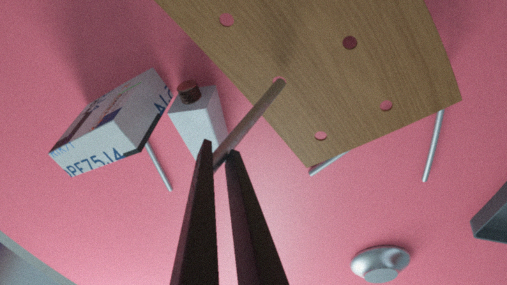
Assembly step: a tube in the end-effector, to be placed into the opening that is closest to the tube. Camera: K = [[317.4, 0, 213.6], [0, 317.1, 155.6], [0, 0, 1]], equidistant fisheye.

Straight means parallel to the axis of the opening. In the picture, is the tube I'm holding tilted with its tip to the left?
No
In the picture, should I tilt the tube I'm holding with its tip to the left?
Yes
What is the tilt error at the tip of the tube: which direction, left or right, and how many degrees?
Right, 17.7°
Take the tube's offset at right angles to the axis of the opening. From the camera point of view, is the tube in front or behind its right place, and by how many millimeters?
In front, 3.6 mm
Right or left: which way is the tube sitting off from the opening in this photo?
right
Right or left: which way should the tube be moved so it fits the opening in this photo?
left
